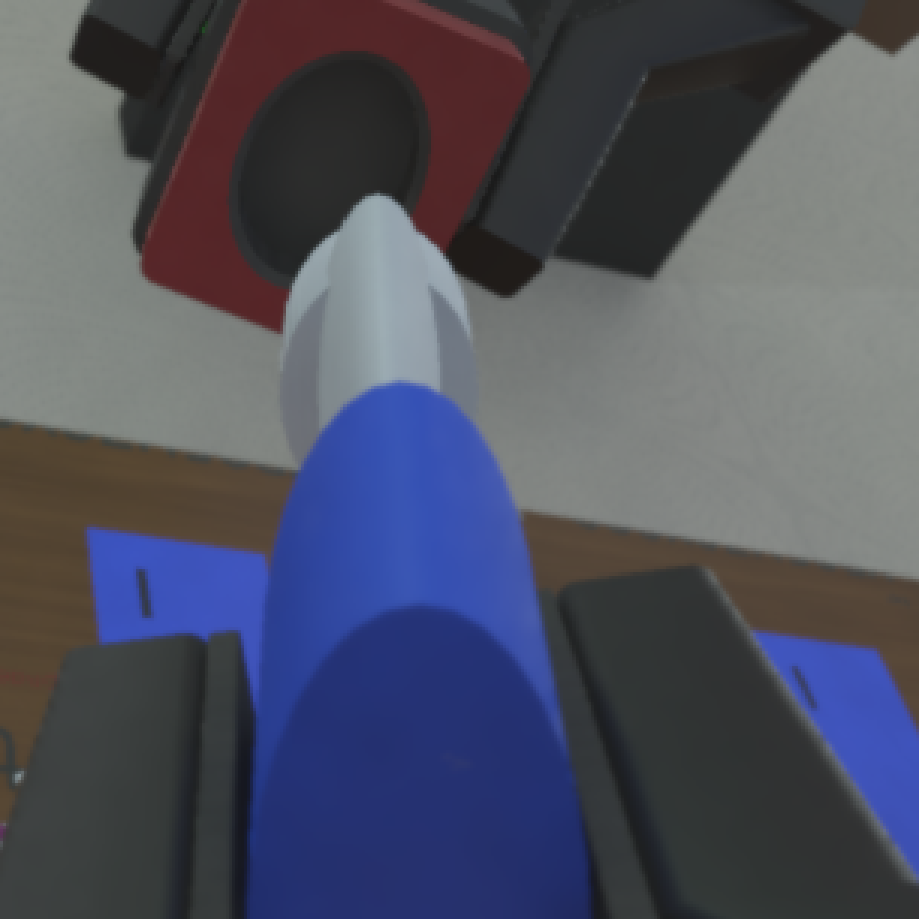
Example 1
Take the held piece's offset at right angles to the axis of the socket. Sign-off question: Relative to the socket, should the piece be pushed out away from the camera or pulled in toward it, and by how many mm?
In toward the camera, 5.0 mm
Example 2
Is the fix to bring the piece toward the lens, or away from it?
Toward the lens, 5.0 mm.
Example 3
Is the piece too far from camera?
Yes
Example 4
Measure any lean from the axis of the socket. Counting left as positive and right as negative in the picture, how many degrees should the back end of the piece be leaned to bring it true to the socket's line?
-2°
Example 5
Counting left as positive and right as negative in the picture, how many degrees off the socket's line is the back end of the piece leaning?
2°
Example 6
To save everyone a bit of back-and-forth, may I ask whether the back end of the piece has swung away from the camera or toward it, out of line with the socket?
Away
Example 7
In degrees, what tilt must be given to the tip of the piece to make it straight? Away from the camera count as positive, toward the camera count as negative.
+3°
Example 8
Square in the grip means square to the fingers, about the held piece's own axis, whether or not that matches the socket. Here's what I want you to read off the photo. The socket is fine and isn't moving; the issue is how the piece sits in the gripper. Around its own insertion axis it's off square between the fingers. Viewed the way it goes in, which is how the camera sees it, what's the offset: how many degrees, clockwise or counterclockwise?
7 degrees clockwise
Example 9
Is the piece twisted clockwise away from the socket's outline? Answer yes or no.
No
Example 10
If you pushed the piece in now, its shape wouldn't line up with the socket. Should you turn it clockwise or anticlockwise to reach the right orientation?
Turn it clockwise.
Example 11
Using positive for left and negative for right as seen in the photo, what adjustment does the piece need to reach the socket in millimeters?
+2.3 mm
